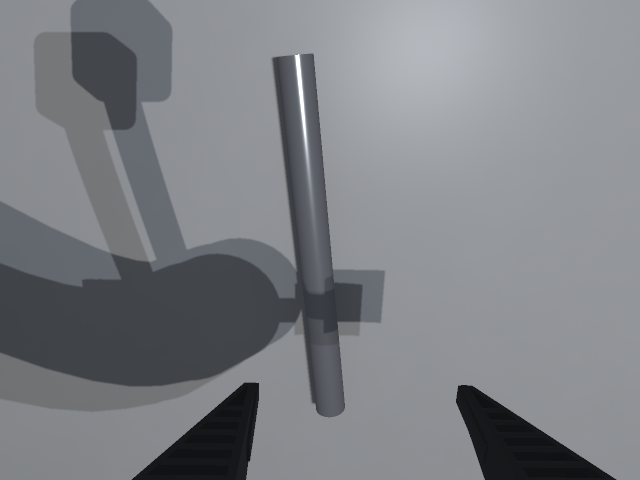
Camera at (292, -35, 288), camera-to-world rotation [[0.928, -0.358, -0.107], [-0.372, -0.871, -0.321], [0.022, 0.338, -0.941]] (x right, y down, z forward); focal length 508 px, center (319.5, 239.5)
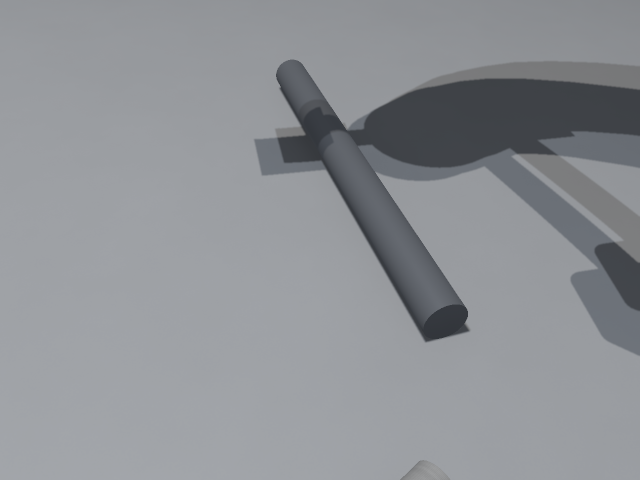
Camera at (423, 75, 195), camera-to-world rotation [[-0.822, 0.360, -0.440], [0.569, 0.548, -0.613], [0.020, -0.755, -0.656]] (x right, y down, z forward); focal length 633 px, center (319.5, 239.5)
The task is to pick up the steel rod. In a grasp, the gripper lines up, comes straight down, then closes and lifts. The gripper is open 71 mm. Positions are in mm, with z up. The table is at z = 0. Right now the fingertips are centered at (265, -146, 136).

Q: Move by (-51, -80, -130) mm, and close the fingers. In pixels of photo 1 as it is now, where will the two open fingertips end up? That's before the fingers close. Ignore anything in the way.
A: (255, 388) and (363, 389)

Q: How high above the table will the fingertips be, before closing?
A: 6 mm

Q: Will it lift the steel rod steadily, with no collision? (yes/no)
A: no

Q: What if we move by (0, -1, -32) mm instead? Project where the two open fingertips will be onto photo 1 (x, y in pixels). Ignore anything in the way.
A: (266, 345) and (436, 348)

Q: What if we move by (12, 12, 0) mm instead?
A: (275, 352) and (478, 355)

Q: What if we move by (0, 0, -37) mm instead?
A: (266, 337) and (433, 339)

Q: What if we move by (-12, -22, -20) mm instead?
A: (259, 410) and (431, 412)

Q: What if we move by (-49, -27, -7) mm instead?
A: (174, 475) and (353, 476)

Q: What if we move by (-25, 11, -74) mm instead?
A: (217, 296) and (361, 298)

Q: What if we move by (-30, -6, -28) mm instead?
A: (205, 383) and (374, 385)

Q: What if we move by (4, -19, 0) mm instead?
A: (289, 428) and (480, 430)
